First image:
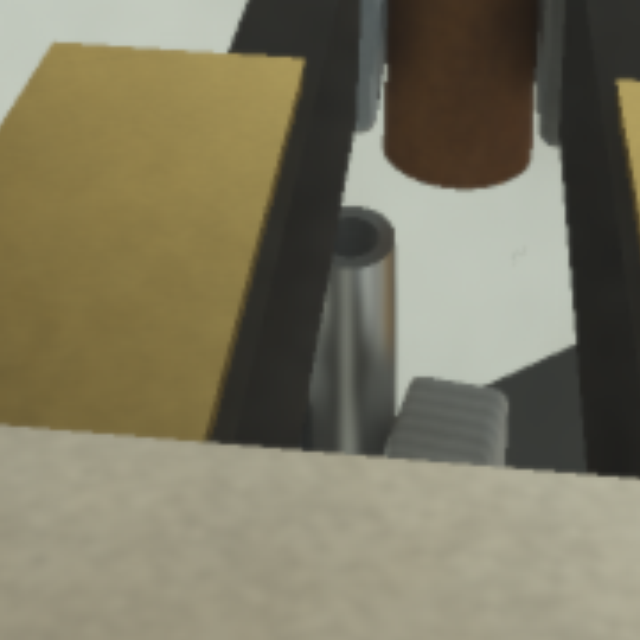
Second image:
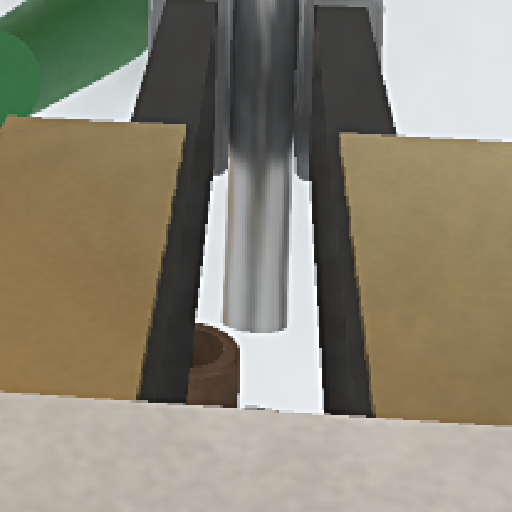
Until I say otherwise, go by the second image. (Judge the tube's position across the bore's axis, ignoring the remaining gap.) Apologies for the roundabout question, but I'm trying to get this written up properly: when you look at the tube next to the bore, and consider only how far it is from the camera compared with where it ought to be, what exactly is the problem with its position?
It's too close to the camera

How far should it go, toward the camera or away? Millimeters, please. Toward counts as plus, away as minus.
-6.1 mm

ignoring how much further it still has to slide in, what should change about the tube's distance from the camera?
make it farther

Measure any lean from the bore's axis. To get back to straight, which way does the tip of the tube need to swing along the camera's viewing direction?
Away from the camera

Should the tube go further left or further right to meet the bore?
left

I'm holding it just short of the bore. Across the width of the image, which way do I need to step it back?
To the left.

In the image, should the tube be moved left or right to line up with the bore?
Left
